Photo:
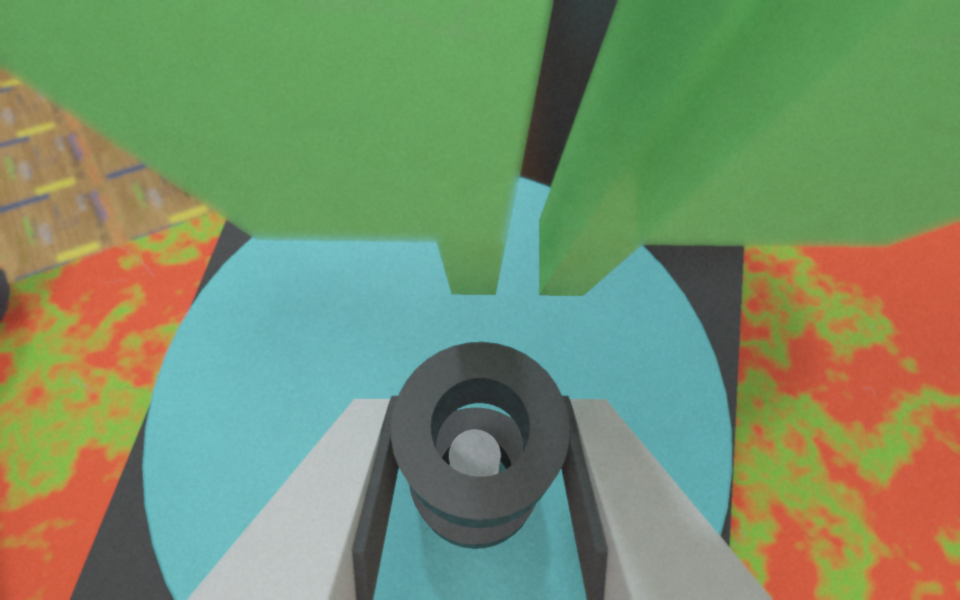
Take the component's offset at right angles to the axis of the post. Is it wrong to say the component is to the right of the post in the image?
No

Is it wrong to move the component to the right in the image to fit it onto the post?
Yes

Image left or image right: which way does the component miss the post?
Image right

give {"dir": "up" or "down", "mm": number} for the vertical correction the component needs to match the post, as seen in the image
{"dir": "down", "mm": 1.1}

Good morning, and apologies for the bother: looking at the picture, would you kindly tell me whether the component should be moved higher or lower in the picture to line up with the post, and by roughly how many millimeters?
Lower, by 1.1 mm
